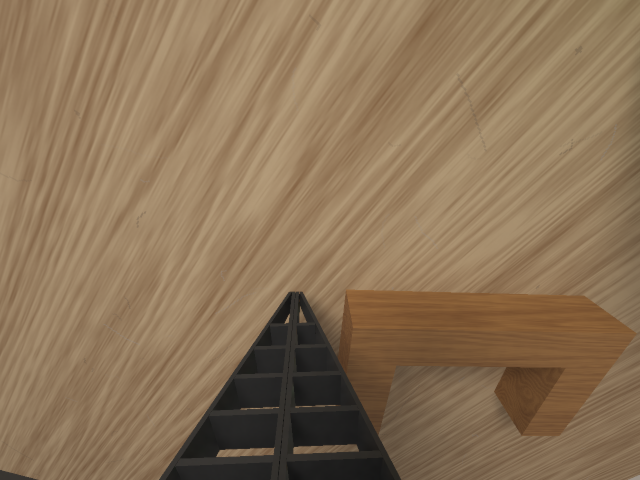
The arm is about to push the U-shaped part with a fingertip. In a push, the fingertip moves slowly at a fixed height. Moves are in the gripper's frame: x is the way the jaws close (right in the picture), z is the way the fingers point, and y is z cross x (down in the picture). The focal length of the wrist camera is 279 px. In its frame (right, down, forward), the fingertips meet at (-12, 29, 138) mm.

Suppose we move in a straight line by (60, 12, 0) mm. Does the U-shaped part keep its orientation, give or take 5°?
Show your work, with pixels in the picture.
The push goes from (296, 299) to (413, 313).
In the picture, it goes mostly right.
The center of mass is at (464, 354). Projected to the push's height, it's at (460, 348).
The push's line passes above the center of mass.
Pushing right, above the center of mass, turns it clockwise.
Answer: No.

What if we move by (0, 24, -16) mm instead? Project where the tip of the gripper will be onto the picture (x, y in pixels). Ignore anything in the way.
(297, 360)

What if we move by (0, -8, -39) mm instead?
(289, 351)

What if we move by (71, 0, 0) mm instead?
(439, 294)

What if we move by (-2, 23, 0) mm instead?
(294, 333)
